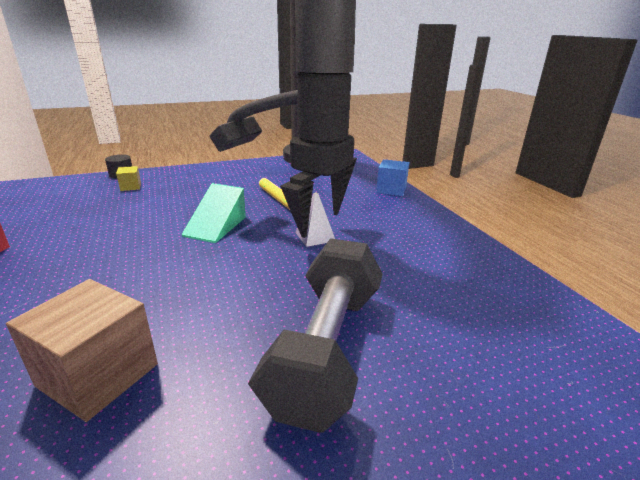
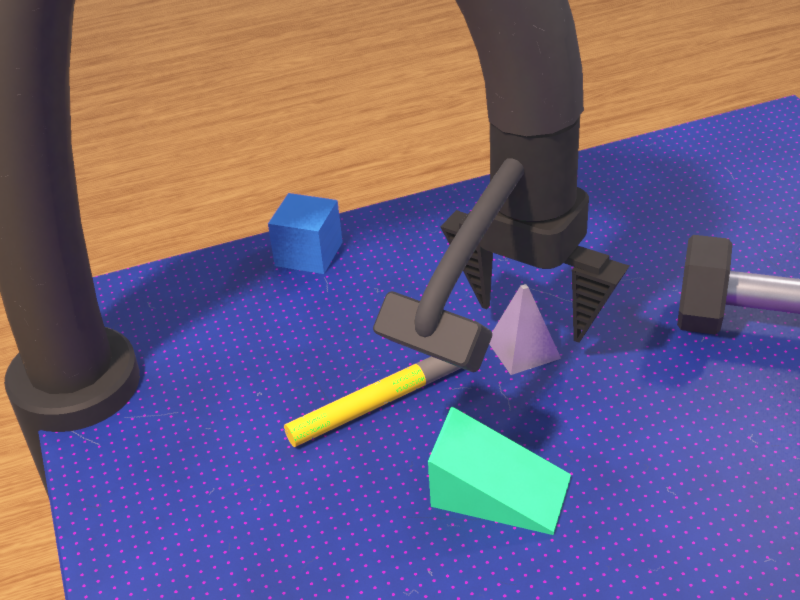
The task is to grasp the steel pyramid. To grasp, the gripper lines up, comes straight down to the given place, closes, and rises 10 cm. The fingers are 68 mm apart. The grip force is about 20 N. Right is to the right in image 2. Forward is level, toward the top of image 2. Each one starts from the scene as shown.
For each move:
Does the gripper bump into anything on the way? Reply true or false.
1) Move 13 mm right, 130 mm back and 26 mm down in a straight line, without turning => true
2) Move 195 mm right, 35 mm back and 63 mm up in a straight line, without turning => false
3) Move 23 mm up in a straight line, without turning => false
